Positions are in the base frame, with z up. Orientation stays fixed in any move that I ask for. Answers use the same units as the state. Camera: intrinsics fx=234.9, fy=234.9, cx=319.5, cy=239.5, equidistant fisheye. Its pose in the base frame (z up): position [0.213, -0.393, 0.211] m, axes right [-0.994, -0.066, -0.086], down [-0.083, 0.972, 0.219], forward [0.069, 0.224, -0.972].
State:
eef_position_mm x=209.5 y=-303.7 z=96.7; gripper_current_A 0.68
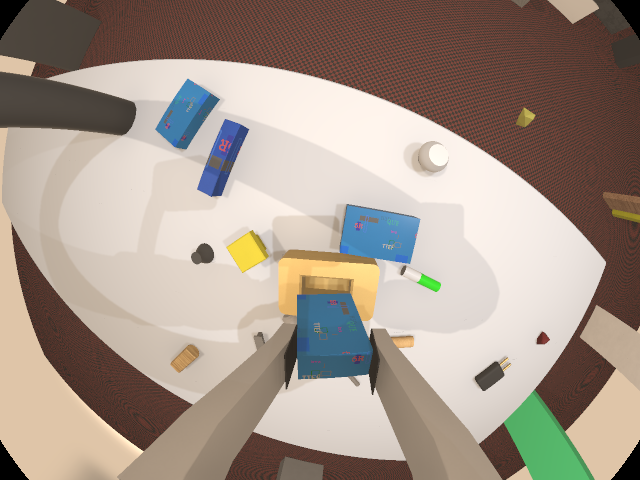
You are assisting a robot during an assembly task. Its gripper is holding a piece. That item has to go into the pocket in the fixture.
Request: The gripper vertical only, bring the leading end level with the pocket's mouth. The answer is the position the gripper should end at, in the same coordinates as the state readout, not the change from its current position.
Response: x=209.5 y=-303.7 z=72.1
